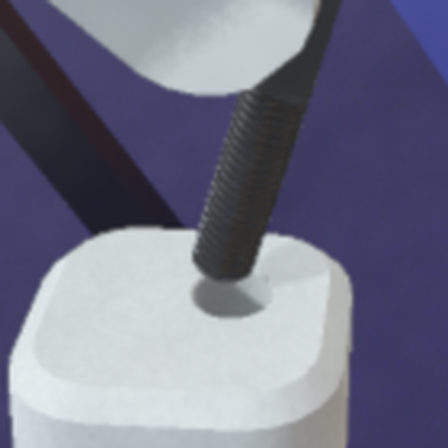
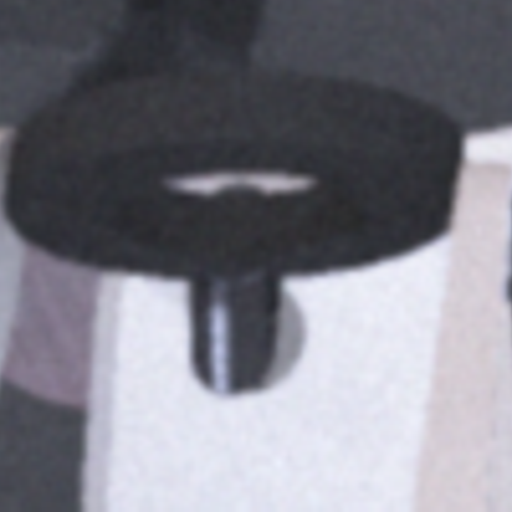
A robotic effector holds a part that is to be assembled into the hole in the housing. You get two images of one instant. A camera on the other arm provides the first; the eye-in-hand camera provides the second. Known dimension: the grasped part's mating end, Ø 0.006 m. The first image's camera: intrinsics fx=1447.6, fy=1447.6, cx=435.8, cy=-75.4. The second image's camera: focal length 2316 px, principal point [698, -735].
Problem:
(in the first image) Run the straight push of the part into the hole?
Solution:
Not yet. Tilt the part's tail end 13° left and 9° away from the camera, pivoting on its tip. Shift the part 1 mm right and 1 mm towards the camera. Then slide it straight in.
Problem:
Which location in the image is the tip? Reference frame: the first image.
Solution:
[222, 260]
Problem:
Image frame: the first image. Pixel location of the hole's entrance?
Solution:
[233, 292]
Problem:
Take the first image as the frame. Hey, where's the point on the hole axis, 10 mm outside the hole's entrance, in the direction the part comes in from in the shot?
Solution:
[233, 197]
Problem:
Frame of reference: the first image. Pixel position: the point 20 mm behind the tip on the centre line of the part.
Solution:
[277, 87]
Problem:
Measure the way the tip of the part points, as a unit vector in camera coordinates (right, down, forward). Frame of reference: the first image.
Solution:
[-0.30, 0.83, 0.47]
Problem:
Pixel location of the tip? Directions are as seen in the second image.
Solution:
[233, 352]
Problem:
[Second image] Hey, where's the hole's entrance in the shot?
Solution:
[252, 335]
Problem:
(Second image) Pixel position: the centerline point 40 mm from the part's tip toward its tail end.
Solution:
[240, 154]
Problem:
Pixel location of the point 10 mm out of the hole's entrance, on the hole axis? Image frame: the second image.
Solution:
[234, 334]
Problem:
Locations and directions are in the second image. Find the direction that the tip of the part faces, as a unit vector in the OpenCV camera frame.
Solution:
[-0.16, 0.63, 0.76]
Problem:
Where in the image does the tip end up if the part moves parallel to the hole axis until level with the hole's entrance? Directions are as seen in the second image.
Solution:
[237, 352]
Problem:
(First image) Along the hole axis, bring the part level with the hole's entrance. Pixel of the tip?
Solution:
[223, 285]
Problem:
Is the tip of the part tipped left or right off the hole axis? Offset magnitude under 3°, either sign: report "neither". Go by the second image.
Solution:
left
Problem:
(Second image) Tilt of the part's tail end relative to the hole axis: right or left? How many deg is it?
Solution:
right, 6°
